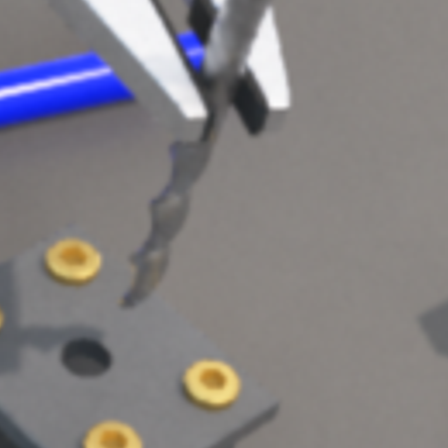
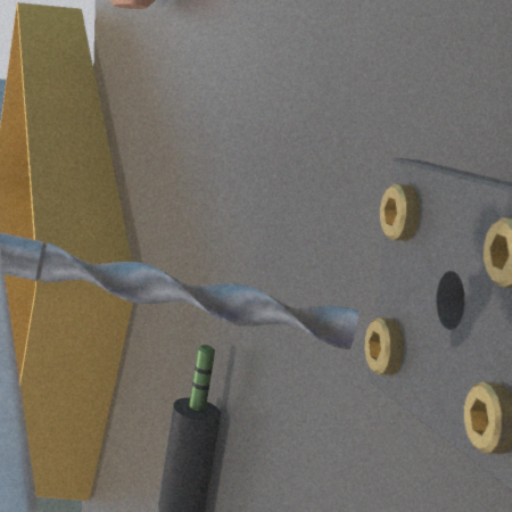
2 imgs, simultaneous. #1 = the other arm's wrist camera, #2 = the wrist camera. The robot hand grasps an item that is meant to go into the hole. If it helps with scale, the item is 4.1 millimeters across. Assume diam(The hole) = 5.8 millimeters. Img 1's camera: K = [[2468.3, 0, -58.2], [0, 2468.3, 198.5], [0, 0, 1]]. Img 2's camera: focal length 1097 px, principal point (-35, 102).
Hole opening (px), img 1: (86, 358)
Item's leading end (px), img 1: (134, 298)
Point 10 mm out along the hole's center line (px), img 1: (97, 296)
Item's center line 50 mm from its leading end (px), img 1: (240, 19)
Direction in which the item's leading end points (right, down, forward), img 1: [-0.13, 0.54, 0.83]
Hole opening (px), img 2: (450, 300)
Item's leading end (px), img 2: (353, 329)
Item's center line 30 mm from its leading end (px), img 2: (57, 265)
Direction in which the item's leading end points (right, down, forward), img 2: [0.97, 0.19, -0.15]
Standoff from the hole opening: 8.5 mm
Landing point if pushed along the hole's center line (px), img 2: (437, 337)
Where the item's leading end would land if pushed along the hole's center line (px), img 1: (124, 351)
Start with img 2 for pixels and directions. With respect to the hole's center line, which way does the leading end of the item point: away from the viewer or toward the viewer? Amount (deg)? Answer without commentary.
Toward, 10°
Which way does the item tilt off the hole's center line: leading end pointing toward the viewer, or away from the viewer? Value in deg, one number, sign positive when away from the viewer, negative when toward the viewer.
-10
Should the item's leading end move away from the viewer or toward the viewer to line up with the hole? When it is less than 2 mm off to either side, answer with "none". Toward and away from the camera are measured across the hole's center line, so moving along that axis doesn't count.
Toward
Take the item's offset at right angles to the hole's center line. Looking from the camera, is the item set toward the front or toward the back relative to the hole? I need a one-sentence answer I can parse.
It is set toward the back.
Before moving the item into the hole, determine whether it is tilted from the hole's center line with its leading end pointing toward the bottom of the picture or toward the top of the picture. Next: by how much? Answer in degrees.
Down, 7°
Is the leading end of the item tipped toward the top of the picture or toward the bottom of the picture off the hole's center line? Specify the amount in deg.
Down, 7°
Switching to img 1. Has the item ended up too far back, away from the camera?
Yes
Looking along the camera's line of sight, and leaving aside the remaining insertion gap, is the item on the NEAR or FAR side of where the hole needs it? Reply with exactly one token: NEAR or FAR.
FAR
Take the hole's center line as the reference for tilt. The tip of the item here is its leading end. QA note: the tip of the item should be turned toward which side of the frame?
Right
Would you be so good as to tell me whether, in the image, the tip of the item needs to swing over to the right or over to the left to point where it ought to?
It needs to swing 5° over to the right.
